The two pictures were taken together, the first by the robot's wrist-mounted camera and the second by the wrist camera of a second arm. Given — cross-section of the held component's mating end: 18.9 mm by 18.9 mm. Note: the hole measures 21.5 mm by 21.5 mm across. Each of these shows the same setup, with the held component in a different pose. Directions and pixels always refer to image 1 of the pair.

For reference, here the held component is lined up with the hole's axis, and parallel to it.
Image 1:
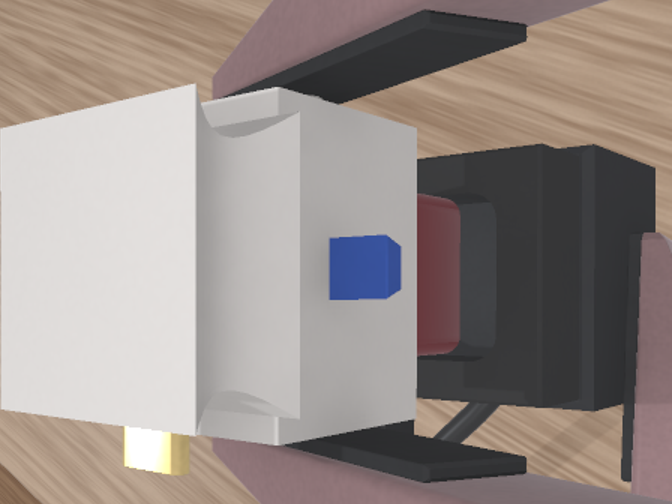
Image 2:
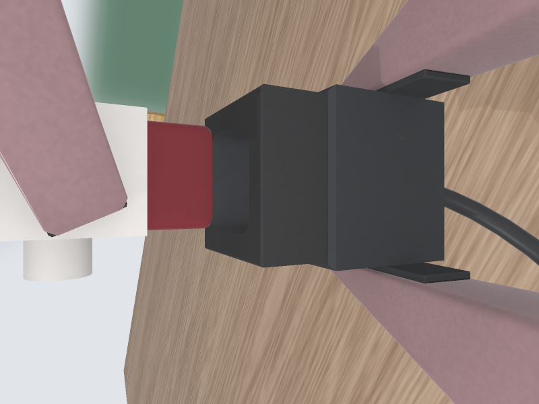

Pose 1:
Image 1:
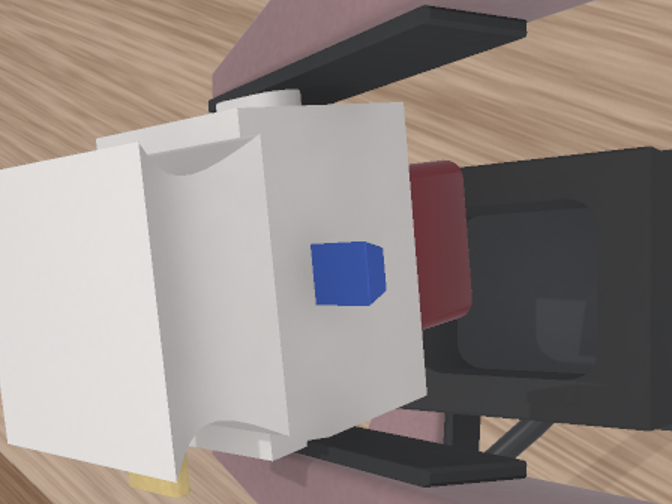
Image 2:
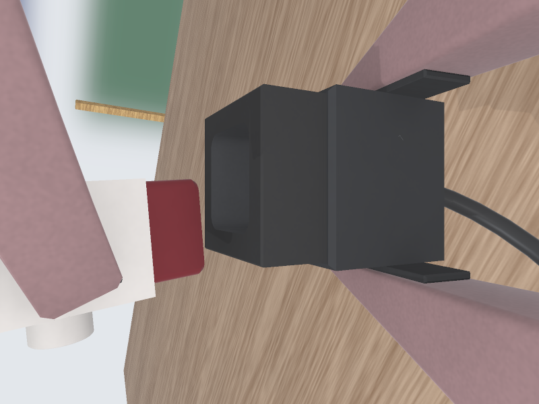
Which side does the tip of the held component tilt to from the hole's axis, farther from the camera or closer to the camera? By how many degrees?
4° closer
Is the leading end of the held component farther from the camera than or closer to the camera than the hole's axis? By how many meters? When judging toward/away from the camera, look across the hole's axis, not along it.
0.0100 m farther
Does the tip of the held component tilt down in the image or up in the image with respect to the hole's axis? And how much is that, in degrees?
10° up
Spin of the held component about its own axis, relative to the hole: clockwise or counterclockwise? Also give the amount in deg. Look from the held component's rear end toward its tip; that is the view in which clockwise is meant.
0°

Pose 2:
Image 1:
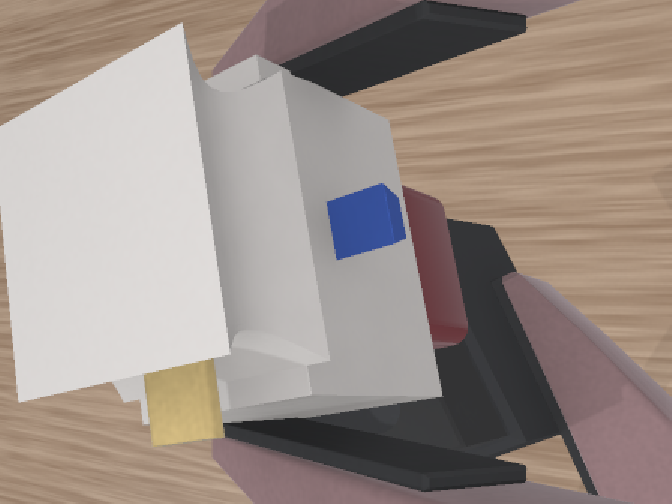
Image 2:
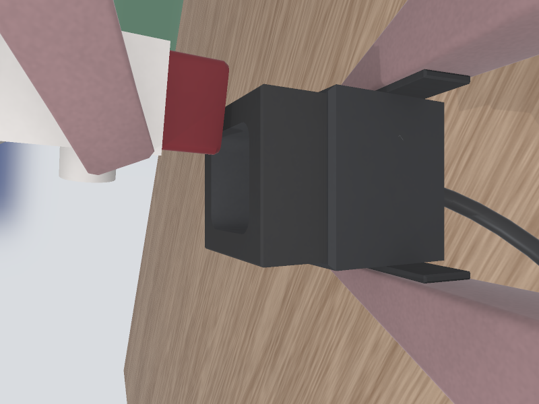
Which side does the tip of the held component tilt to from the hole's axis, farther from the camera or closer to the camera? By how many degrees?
1° farther
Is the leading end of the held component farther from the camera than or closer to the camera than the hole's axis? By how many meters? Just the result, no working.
0.0124 m closer
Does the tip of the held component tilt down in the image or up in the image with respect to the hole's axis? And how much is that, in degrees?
4° down
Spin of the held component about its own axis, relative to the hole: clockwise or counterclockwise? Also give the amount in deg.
13° clockwise

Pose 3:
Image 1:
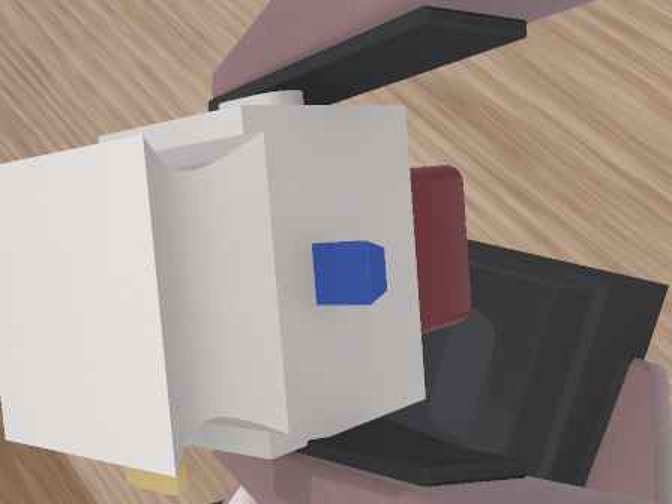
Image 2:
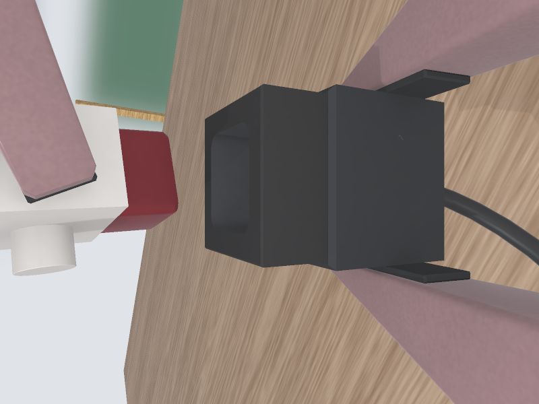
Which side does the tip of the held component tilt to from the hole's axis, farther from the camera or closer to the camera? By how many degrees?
5° closer
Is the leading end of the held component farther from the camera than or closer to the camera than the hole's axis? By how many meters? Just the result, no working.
0.0049 m closer
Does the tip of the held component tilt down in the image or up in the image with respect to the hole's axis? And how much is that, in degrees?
8° up
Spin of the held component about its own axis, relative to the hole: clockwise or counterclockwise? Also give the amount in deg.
16° counterclockwise

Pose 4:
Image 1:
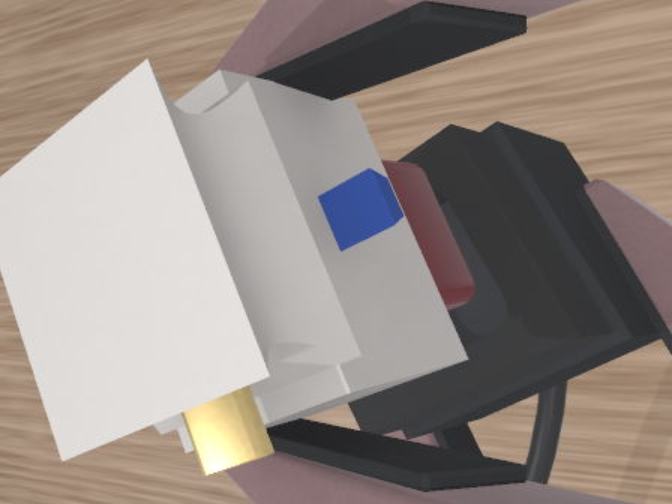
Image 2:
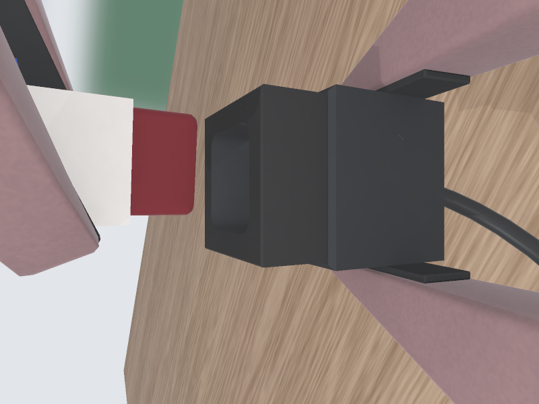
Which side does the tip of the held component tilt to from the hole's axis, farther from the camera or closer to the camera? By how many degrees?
2° farther
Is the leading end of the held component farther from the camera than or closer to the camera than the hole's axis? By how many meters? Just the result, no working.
0.0013 m closer
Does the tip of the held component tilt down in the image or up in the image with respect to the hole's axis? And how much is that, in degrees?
2° up
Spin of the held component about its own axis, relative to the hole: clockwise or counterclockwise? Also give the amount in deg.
6° clockwise

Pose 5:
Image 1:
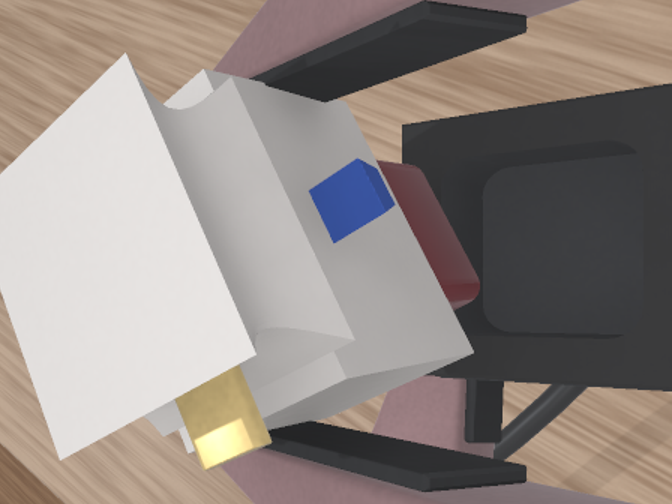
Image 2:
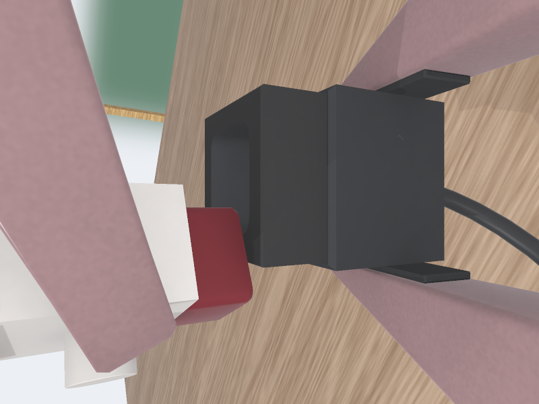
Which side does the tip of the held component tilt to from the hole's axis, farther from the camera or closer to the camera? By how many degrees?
1° farther
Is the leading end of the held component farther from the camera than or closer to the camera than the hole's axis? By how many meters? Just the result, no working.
0.0172 m farther
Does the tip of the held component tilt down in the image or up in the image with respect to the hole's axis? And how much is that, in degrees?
2° up
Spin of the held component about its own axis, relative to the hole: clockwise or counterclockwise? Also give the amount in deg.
26° counterclockwise
